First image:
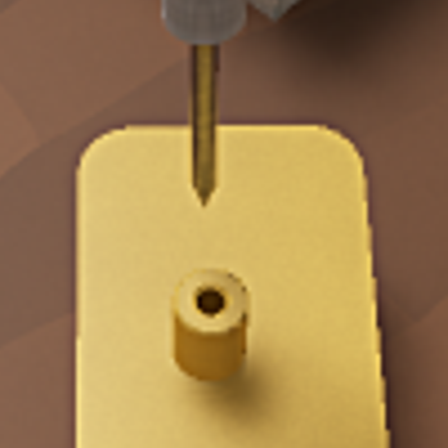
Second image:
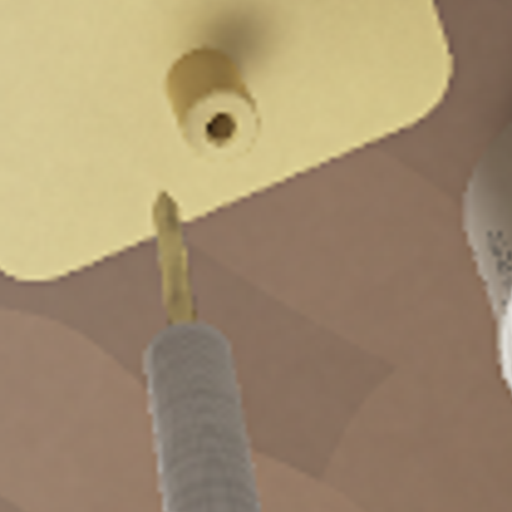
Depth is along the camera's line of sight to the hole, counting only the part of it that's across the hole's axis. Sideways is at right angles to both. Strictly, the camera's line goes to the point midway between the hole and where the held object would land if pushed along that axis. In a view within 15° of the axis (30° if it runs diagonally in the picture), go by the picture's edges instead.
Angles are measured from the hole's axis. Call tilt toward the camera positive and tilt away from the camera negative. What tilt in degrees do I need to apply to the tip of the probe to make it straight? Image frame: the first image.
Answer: -6°
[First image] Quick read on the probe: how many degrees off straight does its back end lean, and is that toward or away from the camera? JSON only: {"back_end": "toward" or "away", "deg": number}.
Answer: {"back_end": "away", "deg": 6}
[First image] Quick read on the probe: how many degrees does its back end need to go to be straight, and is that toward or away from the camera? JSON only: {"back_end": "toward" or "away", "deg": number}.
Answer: {"back_end": "toward", "deg": 6}
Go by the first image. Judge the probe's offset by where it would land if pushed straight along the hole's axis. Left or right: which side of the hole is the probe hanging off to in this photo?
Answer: left
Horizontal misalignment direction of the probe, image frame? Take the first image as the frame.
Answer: left
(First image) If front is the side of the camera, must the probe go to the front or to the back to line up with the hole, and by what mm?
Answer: To the front, 9.0 mm.
